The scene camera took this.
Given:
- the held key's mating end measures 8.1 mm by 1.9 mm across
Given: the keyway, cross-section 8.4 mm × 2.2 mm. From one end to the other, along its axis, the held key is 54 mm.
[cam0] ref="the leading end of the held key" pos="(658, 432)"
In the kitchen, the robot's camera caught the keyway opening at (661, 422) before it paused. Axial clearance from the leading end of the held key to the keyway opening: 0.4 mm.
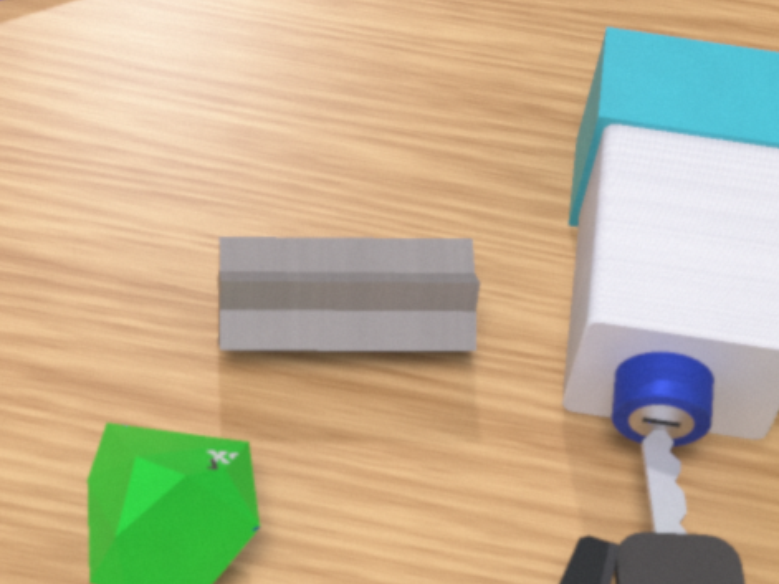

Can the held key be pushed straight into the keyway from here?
No. Tilt the held key's tail end 10° left and 4° farther from the camera, pivoting on its leading end. Turn it 2° counterclockwise, as seen from its tail end. Move the held key 3.8 mm closer to the camera. Then push it straight in.
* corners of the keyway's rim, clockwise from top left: (643, 416), (681, 422), (679, 427), (641, 421)
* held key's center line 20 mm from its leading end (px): (669, 508)
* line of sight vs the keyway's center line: 59°
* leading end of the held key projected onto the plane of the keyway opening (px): (658, 431)
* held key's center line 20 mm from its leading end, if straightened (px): (653, 511)
